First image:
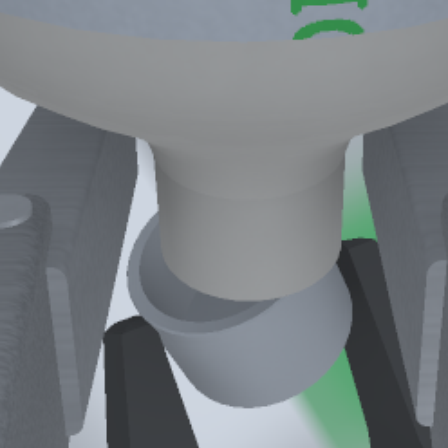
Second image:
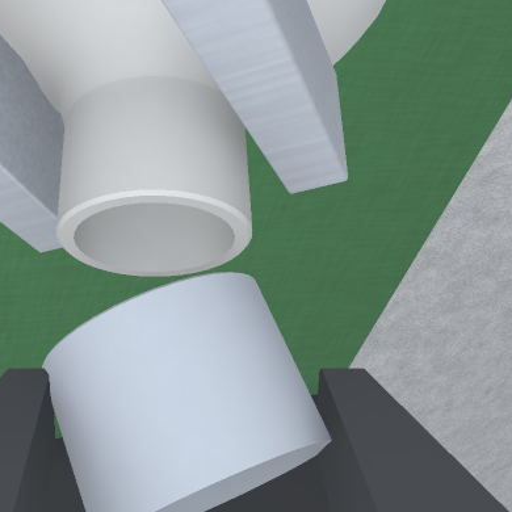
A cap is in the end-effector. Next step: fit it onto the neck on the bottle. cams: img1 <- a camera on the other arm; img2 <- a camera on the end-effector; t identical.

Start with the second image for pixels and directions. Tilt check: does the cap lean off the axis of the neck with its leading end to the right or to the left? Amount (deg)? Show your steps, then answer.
Leading end at (151, 327)
10 mm back along its center line: (184, 411)
If it were straight, that would be at (151, 417)
The difference has a component of 33.8 px to the right
At about 9.14 px/mm, that's 33.8 / 9.14 = 3.7 mm
Its tail end leans asin(3.7 / 10) = 22° that way, so its leading end points to the left
Final answer: 22 degrees left
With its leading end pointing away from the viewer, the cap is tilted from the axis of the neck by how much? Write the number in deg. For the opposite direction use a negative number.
-2
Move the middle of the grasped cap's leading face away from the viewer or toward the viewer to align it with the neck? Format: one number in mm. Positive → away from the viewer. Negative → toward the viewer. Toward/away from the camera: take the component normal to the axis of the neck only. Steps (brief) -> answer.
The second image: leading end at (151, 327), neck at (154, 240)
The first image: leading end at (219, 248), neck at (251, 242)
Let g be the gap along the axis, d the offset away from the second image's camera, and s the offset to the right in the second image
s ≈ -0.3 mm
In the second image it looks 10.0 mm out along the axis: 0.91 g + 0.42 d = 10.0
In the first image it looks 0.7 mm out along the axis: 0.77 g - 0.56 d - 0.3 s = 0.7
Solving: g = 7.0 mm, d = 8.6 mm
Final answer: -8.6
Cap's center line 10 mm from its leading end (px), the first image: (243, 290)
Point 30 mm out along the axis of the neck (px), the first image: (254, 410)
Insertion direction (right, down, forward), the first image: [0.02, -0.83, -0.56]
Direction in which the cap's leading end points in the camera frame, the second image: [-0.37, -0.79, 0.49]
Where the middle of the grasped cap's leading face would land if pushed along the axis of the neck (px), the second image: (151, 270)
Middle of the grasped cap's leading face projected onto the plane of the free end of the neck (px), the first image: (217, 205)
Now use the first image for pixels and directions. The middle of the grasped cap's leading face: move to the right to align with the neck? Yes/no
Yes
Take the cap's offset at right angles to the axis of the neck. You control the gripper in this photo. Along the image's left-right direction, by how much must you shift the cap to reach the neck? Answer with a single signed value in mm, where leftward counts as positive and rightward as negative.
-4.1 mm
